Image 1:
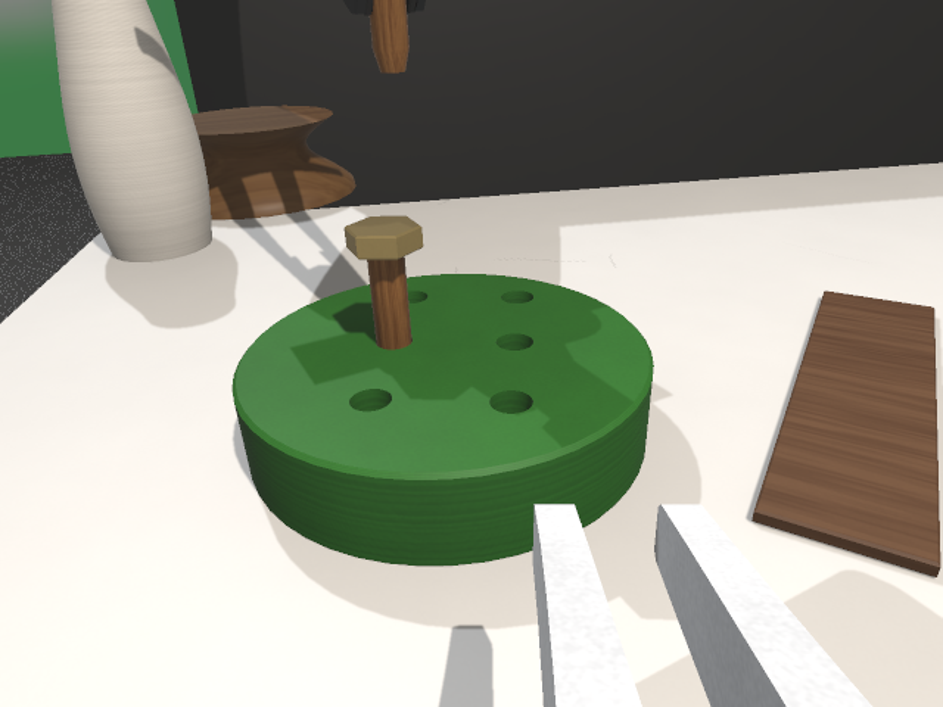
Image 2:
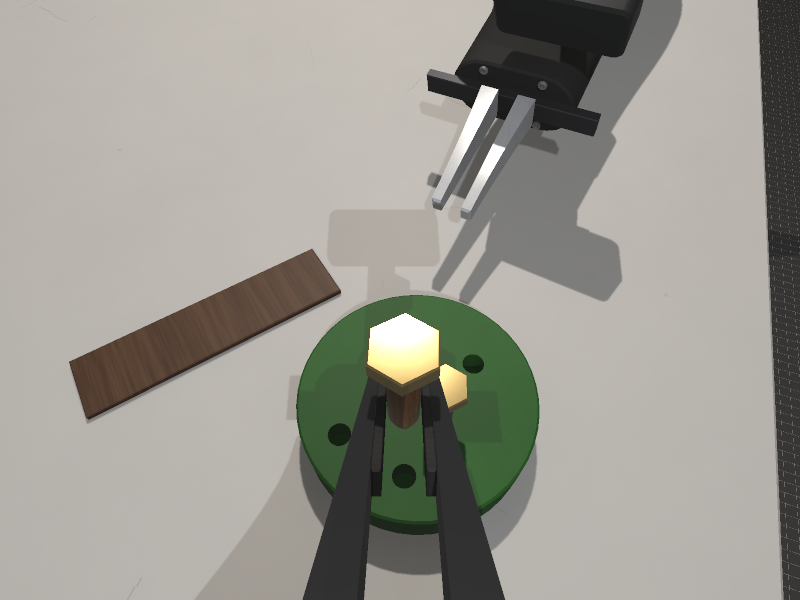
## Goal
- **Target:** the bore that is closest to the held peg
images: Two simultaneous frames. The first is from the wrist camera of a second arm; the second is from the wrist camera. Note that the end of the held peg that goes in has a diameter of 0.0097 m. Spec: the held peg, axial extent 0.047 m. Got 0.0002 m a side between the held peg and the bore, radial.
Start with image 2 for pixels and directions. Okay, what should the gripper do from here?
It's lined up and straight, so slide it straight in.
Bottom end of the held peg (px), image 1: [393, 71]
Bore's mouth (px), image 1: [411, 297]
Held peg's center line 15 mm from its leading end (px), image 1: [387, 9]
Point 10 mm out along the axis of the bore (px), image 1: [409, 267]
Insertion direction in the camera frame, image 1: [0.04, 0.88, 0.47]
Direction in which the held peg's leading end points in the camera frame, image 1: [0.04, 0.88, 0.47]
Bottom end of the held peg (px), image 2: [403, 418]
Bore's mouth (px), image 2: [404, 476]
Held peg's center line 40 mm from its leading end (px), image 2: [403, 359]
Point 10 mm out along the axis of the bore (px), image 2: [404, 469]
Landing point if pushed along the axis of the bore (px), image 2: [404, 475]
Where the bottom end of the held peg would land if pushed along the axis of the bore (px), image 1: [411, 297]
